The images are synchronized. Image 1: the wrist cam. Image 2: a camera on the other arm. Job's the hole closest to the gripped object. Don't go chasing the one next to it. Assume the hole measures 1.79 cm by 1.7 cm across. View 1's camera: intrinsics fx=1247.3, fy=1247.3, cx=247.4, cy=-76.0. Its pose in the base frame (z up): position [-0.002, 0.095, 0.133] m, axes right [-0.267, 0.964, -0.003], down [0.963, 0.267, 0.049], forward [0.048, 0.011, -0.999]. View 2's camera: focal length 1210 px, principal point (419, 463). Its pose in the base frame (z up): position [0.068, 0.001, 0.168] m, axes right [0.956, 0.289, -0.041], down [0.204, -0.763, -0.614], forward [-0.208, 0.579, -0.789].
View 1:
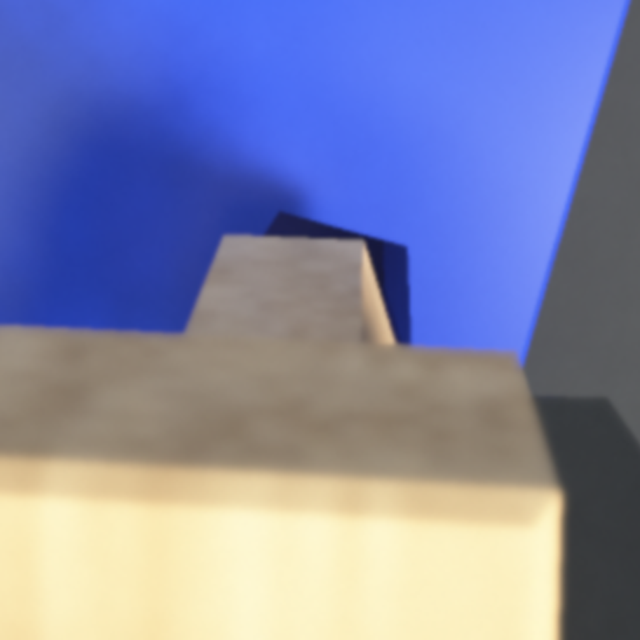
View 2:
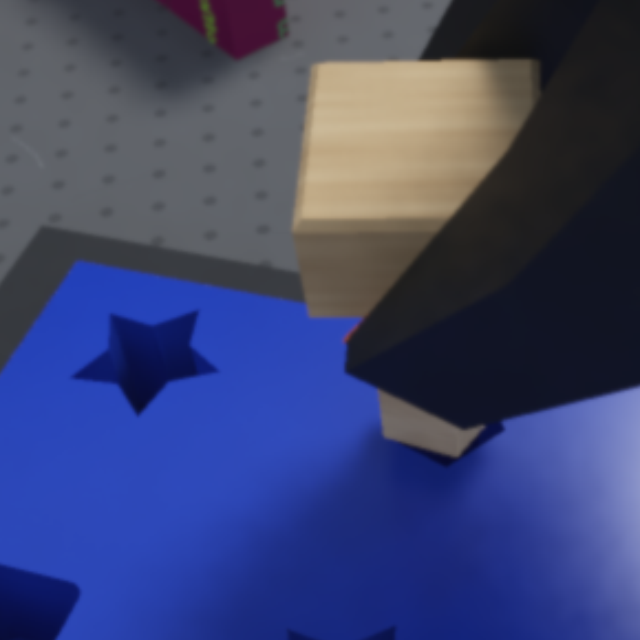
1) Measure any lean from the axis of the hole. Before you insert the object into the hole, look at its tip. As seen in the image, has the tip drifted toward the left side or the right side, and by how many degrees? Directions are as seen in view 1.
The right side, 5 degrees
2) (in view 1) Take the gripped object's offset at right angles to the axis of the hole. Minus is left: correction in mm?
2.3 mm
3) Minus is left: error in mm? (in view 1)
-2.3 mm
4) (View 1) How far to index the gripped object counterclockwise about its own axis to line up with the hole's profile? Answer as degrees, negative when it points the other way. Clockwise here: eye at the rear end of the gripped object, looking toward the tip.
-15
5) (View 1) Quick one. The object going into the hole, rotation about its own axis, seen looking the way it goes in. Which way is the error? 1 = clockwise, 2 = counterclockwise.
2
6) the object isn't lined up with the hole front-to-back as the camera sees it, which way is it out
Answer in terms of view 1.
forward, toward the camera
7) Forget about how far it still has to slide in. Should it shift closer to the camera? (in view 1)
No
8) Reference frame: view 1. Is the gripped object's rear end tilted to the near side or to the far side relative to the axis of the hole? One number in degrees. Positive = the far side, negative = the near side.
-1
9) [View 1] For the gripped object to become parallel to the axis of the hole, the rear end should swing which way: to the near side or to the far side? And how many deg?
1° to the far side
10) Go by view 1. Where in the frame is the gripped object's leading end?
(291, 332)
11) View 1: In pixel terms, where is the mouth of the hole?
(319, 315)
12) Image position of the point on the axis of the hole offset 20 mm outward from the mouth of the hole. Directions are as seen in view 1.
(335, 423)
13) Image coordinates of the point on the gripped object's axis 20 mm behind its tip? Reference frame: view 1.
(271, 449)
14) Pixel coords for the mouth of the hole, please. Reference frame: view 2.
(444, 417)
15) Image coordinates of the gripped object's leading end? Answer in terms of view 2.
(437, 405)
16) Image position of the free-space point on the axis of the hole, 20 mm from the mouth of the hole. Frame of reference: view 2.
(440, 321)
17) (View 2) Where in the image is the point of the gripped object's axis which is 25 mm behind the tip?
(430, 290)
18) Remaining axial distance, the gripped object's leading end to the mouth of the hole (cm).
0.56 cm
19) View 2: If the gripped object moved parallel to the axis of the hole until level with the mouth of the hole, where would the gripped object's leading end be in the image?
(439, 430)
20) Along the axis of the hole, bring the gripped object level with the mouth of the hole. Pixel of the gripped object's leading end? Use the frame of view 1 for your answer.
(289, 306)
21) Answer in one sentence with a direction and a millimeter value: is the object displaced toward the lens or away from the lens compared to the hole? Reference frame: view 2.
It is displaced 2.4 mm toward the lens.
